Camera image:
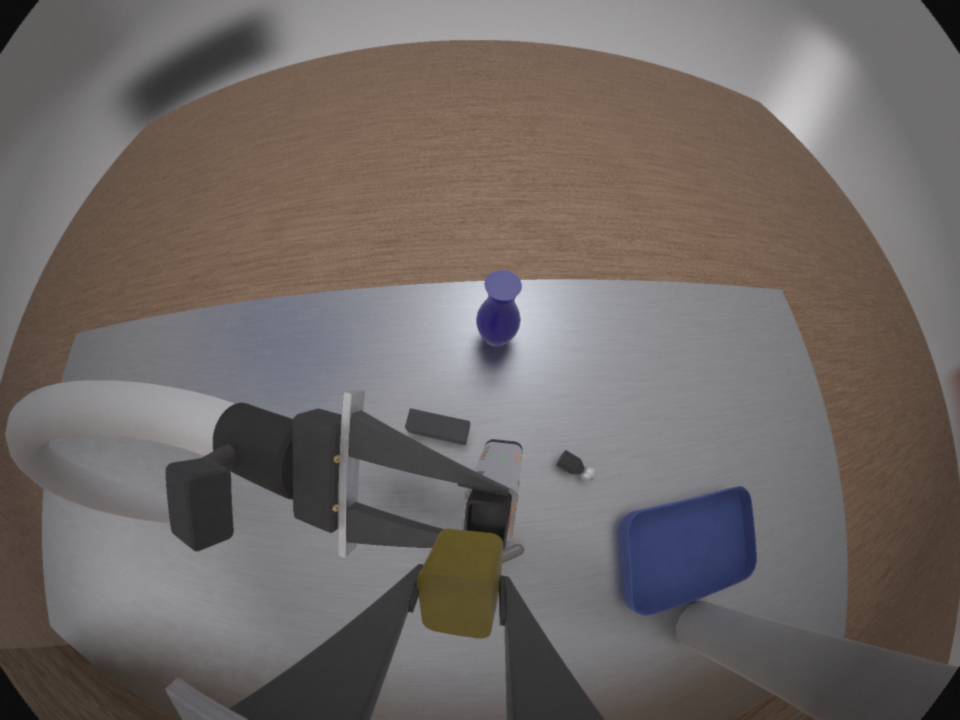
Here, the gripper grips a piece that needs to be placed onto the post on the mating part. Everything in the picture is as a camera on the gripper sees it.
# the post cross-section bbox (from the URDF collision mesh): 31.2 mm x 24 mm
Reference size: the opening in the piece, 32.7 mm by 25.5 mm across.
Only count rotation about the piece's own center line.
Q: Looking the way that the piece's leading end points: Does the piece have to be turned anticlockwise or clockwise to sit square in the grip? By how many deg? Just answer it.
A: clockwise, 7°
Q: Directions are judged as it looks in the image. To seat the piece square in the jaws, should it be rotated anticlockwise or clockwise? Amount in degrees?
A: clockwise, 7°
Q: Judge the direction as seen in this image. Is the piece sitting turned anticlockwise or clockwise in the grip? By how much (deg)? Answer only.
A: anticlockwise, 7°
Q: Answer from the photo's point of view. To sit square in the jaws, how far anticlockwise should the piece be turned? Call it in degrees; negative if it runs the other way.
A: -7
